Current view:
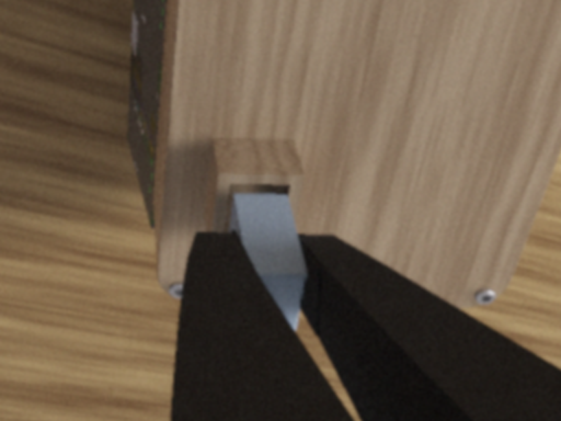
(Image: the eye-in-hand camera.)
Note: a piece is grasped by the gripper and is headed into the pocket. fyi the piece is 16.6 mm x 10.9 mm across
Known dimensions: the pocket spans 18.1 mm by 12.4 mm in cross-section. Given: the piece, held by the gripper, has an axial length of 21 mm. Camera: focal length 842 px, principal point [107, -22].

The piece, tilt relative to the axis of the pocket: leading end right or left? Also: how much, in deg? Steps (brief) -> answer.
Leading end at [255, 221]
10 mm back along its center line: [263, 259]
If it were straight, that would be at [263, 259]
The difference has a component of 0.0 px right
At about 5.08 px/mm, that's 0.0 / 5.08 = 0.0 mm
Its rear end leans asin(0.0 / 10) = 0° that way
Answer: 0 deg
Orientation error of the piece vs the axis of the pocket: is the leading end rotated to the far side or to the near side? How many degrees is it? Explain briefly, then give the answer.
If it were straight, the piece would be seen about 47° from end-on
It's seen about 47° from end-on
Its rear end leans 47 - 47 = 0°
Answer: 0 deg
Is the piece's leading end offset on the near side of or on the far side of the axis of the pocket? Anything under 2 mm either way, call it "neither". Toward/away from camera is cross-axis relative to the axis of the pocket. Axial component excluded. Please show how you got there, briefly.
Leading end at [255, 221], pocket at [255, 216]
Gap along the axis ≈ 1.1 mm
Pushed straight in, it lands at [255, 217]
Its miss has a component of 1.5 px to the far side
Scale that way ≈ 3.43 px/mm
Offset = 1.5 / 3.43 = 0.4 mm
Answer: neither
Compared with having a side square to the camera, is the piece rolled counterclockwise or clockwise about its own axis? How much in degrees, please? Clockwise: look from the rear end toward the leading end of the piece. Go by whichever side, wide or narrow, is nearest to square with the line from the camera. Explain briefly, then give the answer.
Across its leading end, its midline runs from [232, 221] to [279, 222]
Square to the camera, that would run from [232, 225] to [279, 217]
So it's rolled about 14° clockwise
Answer: clockwise, 14 deg
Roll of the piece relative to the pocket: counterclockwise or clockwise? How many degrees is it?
0 deg
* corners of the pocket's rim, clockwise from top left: [229, 183], [290, 184], [279, 247], [221, 245]
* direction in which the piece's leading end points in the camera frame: [0.00, -0.50, 0.87]
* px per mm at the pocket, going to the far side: 3.4
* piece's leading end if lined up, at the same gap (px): [256, 220]
